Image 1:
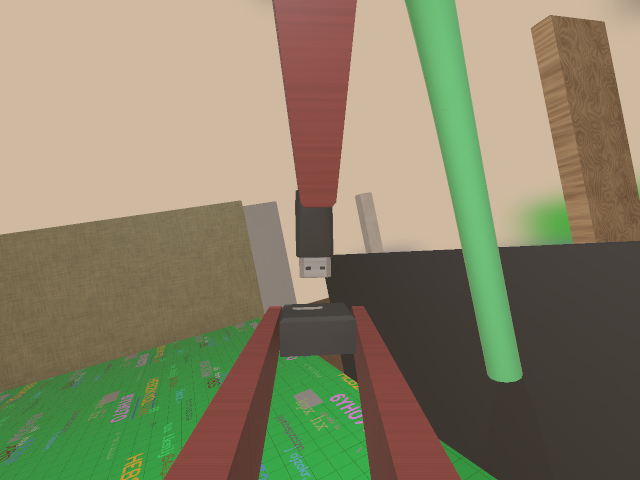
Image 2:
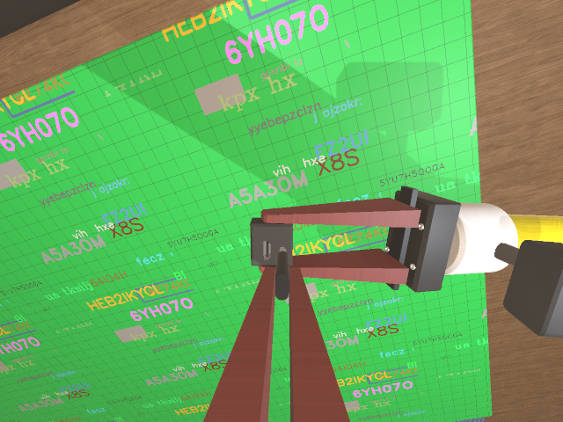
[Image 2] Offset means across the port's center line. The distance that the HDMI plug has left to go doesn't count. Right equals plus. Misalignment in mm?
11.3 mm
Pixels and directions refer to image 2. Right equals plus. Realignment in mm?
-11.3 mm
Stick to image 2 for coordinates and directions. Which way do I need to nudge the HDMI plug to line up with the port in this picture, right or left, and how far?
Left, 11.3 mm
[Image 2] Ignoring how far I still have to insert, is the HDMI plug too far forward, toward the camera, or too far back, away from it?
It's too far forward.
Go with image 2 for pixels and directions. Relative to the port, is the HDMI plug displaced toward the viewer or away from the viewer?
Toward the viewer
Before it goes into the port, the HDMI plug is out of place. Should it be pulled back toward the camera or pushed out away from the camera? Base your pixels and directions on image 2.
Pushed out
